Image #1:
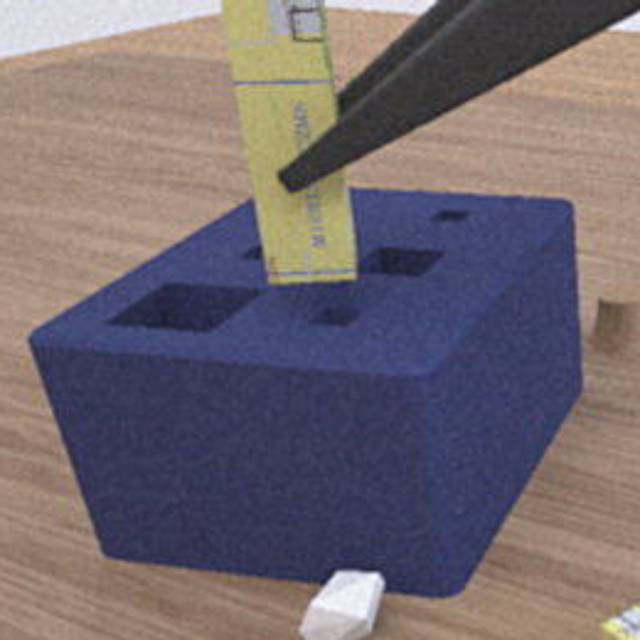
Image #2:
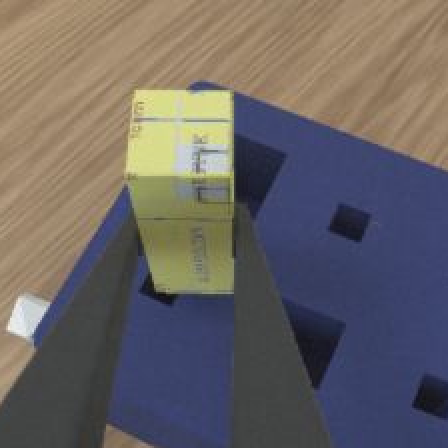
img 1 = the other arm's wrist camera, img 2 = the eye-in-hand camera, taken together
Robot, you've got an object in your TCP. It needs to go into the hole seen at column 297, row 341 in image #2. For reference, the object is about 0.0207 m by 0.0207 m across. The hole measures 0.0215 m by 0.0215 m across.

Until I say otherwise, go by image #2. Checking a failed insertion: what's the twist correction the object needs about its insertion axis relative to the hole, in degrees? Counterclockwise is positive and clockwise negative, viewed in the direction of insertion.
-24°
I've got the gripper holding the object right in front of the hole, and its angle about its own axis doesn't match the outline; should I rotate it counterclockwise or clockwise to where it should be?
Rotate it 24° clockwise.
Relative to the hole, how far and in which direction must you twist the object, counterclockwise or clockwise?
Twist it 24° clockwise.
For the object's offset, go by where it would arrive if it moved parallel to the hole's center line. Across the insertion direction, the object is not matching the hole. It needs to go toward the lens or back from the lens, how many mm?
Toward the lens, 19 mm.
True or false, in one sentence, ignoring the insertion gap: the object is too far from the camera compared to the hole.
True, it is too far from the camera.
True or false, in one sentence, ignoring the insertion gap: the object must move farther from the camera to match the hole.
False, it must not move farther from the camera.
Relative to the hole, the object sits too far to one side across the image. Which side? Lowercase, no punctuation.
left
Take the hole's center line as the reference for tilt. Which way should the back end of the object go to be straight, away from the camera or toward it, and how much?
Away from the camera, 2 degrees.
